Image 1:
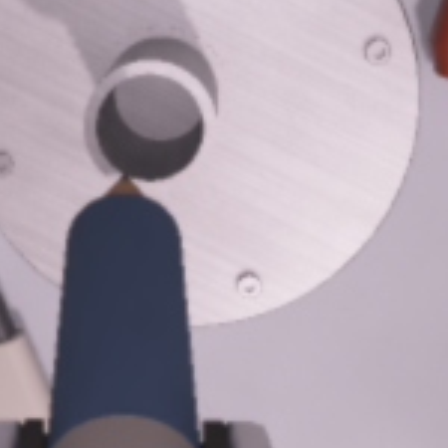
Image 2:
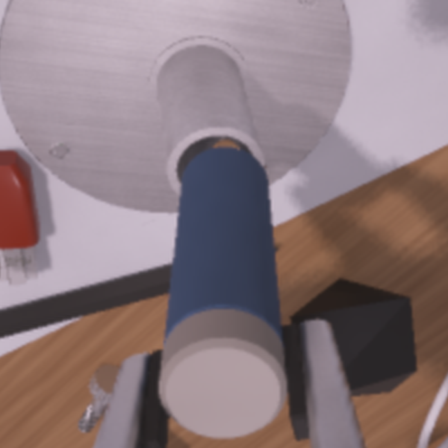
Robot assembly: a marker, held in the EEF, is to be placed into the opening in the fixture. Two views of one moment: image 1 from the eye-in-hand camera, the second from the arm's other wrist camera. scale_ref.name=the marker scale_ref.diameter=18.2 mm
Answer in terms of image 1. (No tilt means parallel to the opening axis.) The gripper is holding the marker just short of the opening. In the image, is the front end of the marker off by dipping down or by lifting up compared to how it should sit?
up
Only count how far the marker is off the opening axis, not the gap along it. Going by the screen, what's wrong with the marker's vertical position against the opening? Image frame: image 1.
It's low
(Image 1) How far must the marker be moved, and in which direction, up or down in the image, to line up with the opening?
9 mm up
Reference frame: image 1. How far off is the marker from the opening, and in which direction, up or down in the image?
9 mm down
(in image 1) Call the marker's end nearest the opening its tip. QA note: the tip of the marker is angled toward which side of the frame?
Left
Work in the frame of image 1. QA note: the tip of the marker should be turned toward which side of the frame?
Right
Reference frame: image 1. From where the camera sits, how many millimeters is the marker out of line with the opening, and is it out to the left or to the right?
4 mm, to the left
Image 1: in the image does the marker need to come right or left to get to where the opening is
right
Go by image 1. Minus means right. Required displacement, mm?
-4 mm
